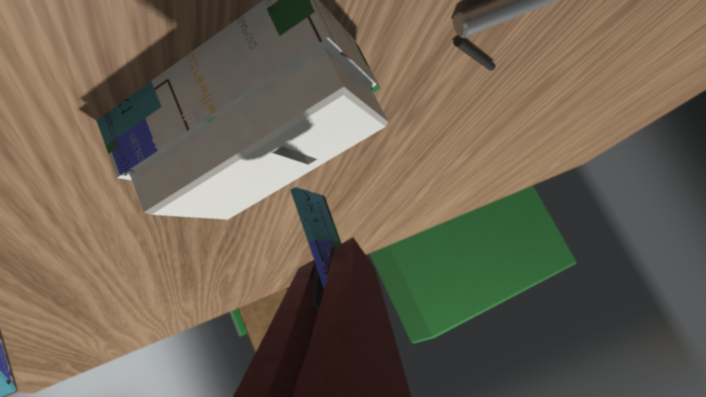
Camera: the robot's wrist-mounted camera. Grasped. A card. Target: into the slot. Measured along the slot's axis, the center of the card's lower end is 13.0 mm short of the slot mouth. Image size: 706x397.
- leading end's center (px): (308, 192)
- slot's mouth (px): (296, 156)
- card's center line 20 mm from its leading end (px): (329, 253)
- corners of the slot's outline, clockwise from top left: (271, 152), (282, 146), (317, 159), (308, 164)
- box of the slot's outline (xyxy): [271, 146, 317, 164]
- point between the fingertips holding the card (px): (336, 265)
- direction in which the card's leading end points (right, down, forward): [-0.34, -0.92, 0.20]
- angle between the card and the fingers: 59 degrees
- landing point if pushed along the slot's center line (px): (292, 156)
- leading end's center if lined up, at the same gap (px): (312, 191)
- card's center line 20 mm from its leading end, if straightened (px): (335, 250)
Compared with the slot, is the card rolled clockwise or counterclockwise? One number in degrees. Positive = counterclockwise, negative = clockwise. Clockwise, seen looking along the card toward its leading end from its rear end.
-3
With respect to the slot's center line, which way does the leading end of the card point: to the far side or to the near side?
near side
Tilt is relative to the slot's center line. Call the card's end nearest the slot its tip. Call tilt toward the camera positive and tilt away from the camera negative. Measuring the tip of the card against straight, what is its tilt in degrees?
+2°
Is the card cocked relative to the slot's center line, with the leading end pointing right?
yes
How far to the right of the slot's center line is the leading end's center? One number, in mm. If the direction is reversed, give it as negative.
-1.3
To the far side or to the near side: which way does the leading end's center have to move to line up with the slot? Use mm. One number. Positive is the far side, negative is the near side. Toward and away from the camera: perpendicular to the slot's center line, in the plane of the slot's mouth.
+1.3
